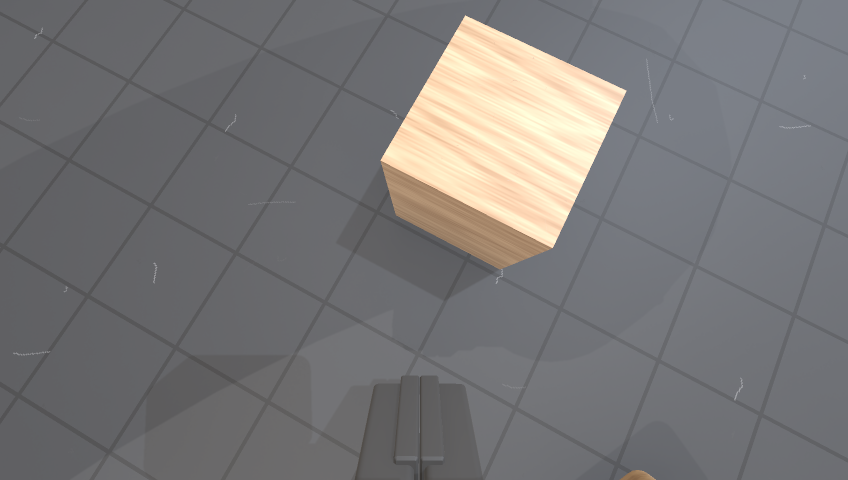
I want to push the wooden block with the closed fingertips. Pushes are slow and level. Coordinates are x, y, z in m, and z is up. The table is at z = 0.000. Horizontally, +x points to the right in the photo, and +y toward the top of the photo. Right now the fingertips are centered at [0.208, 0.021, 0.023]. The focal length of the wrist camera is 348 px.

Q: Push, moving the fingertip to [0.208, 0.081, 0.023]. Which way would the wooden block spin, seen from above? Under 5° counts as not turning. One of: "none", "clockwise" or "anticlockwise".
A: clockwise

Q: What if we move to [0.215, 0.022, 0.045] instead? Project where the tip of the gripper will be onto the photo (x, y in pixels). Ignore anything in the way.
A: [454, 419]

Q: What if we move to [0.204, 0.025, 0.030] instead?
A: [404, 384]

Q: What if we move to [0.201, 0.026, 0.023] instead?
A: [395, 379]
